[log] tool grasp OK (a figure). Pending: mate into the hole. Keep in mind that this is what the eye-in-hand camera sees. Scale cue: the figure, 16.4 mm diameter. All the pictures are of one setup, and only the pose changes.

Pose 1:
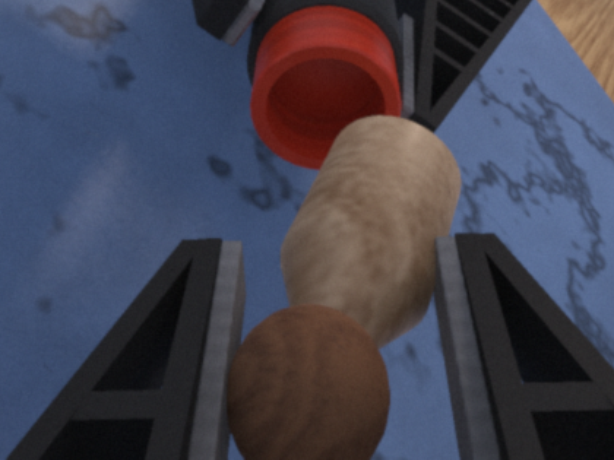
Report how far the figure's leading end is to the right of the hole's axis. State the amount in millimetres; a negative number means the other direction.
8.6
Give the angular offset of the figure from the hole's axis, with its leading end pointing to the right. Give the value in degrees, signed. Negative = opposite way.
18.8
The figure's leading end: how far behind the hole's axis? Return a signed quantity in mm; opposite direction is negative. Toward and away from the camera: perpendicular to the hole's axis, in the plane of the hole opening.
-0.3
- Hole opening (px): (325, 110)
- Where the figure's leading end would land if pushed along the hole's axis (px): (387, 105)
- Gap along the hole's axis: 14.1 mm

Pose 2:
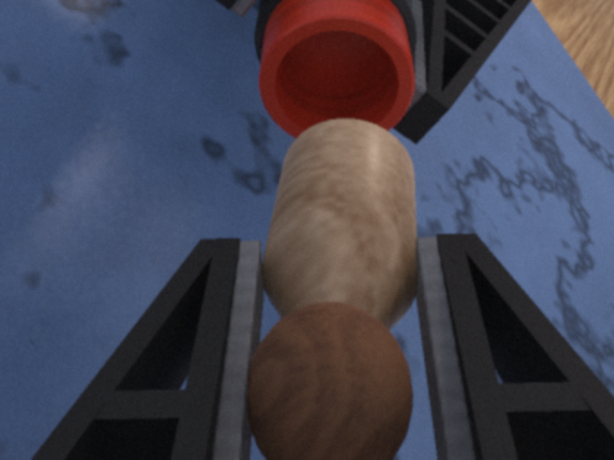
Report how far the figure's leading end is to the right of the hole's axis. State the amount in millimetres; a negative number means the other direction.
1.1
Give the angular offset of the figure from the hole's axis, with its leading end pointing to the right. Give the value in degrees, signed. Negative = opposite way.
4.5
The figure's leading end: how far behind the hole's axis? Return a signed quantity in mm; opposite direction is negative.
5.6
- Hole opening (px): (336, 85)
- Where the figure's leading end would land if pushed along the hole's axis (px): (346, 120)
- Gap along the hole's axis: 11.5 mm

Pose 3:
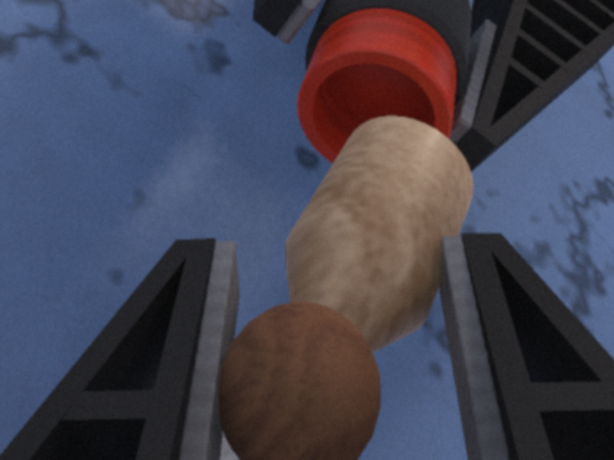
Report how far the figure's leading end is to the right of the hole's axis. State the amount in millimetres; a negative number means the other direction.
5.8
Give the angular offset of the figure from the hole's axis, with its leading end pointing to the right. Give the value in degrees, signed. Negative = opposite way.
11.5
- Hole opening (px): (372, 117)
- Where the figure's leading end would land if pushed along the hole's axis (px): (416, 122)
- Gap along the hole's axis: 9.9 mm

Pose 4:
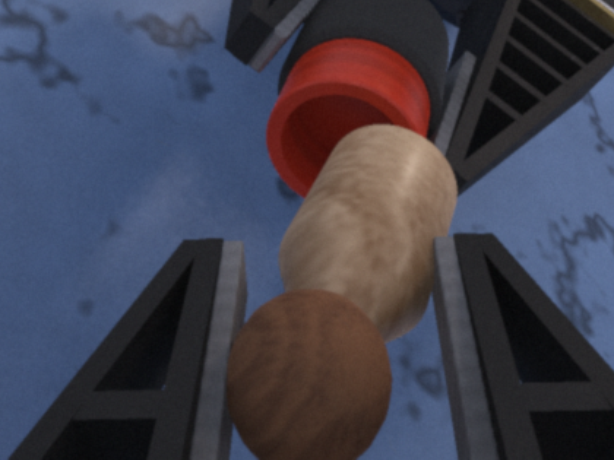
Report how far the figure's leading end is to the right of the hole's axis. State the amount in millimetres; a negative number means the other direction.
7.2
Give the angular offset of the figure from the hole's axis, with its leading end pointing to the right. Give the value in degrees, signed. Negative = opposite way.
6.6
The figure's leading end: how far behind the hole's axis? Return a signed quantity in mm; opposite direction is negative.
-1.7
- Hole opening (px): (342, 149)
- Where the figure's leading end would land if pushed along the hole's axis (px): (397, 154)
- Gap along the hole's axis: 5.7 mm

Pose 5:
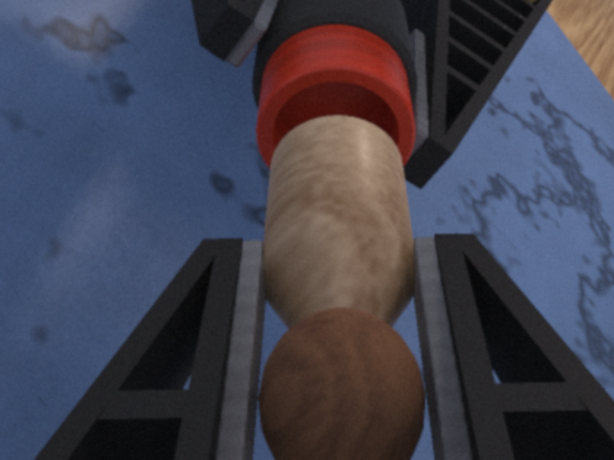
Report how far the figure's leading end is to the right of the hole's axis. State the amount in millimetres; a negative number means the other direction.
0.0
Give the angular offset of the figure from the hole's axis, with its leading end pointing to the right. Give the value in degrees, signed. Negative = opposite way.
0.0
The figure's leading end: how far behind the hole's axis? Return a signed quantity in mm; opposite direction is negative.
0.0
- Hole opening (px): (335, 136)
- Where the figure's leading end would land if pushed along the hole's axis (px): (335, 136)
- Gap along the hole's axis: 6.8 mm

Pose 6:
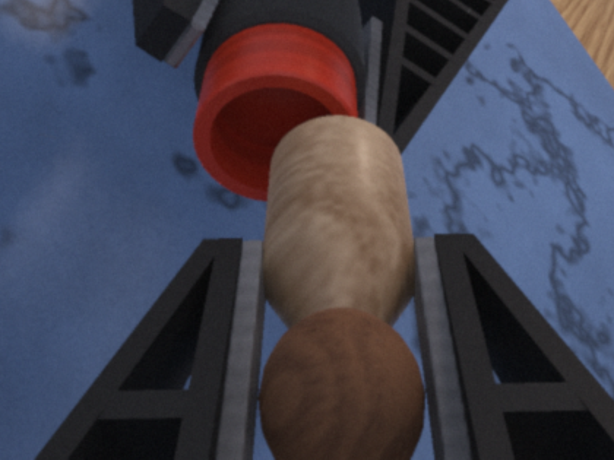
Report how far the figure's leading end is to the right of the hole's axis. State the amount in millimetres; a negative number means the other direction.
7.7
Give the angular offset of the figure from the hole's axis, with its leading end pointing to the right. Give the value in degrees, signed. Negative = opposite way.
0.2
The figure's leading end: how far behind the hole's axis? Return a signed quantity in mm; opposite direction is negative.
1.4
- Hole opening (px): (275, 141)
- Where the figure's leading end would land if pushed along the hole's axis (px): (336, 151)
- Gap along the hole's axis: 3.3 mm

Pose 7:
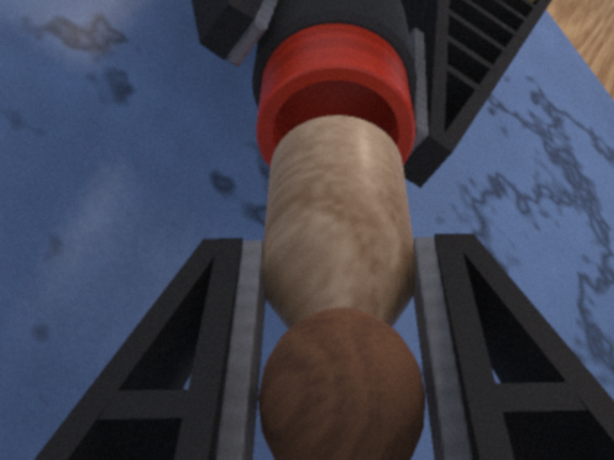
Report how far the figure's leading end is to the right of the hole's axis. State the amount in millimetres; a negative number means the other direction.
0.0
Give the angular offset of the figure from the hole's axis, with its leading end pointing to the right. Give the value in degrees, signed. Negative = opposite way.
0.0
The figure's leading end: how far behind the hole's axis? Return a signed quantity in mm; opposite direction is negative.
0.0
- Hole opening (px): (335, 134)
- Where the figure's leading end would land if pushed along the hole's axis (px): (335, 134)
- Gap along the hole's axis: 7.2 mm

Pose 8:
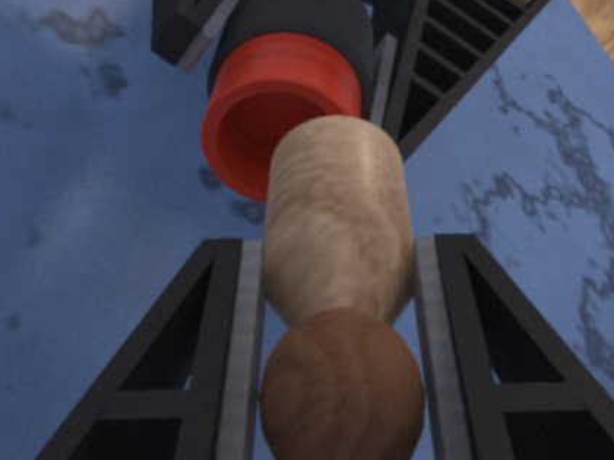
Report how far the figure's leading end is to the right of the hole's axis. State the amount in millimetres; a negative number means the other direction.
7.7
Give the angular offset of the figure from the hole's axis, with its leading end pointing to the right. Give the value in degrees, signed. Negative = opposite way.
-3.7
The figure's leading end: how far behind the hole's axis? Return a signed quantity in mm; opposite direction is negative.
-2.4
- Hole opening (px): (278, 145)
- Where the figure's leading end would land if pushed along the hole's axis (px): (339, 138)
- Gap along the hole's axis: 6.1 mm
